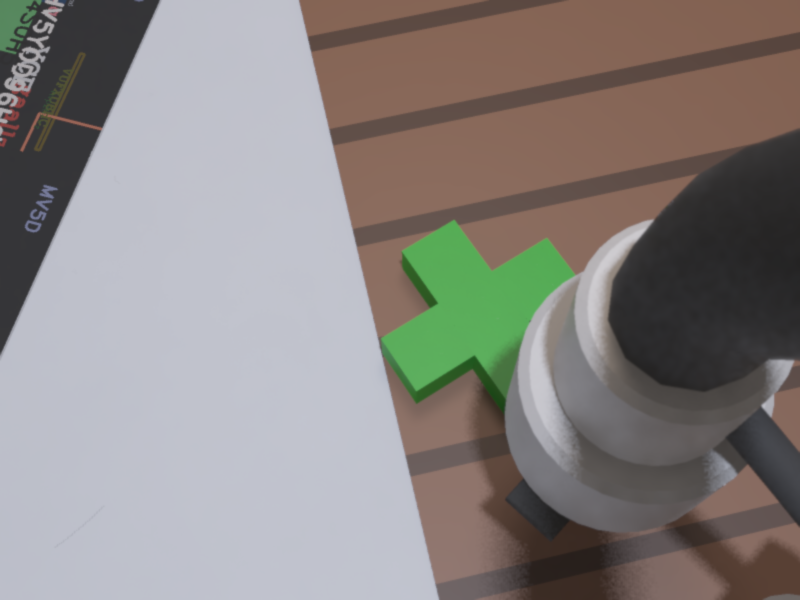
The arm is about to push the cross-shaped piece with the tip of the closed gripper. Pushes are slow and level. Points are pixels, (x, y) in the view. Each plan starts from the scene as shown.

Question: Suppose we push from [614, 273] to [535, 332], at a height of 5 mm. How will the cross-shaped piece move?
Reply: It slides, and turns clockwise by about 15° (seen from above).

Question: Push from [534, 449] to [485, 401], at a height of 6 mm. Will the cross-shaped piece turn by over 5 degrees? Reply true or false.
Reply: true

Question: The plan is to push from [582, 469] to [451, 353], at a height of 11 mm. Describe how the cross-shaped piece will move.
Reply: It slides, and turns clockwise by about 25° (seen from above).

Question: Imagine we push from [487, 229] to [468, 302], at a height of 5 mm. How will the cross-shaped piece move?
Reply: It slides, and turns counterclockwise by about 15° (seen from above).

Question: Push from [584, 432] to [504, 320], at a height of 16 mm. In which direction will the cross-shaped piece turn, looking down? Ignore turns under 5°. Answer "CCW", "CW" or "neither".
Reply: CCW

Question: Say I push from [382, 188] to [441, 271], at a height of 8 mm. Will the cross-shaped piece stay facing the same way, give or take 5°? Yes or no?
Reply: Yes
